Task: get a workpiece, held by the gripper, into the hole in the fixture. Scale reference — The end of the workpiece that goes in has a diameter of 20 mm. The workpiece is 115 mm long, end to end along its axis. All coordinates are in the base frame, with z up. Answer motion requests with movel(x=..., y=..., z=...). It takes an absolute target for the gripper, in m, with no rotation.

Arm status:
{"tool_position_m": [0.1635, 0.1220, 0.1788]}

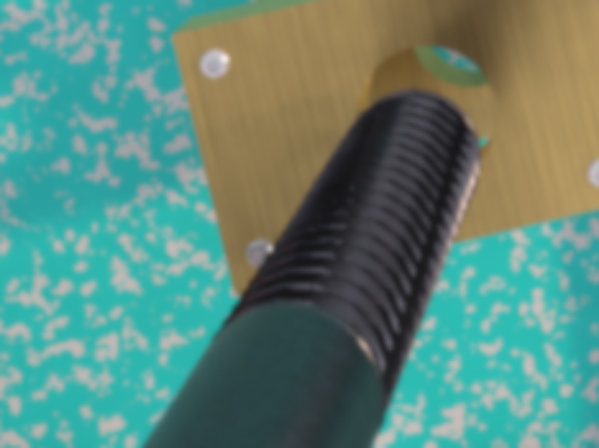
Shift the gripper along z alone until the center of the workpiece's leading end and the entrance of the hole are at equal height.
movel(x=0.1635, y=0.1220, z=0.1705)
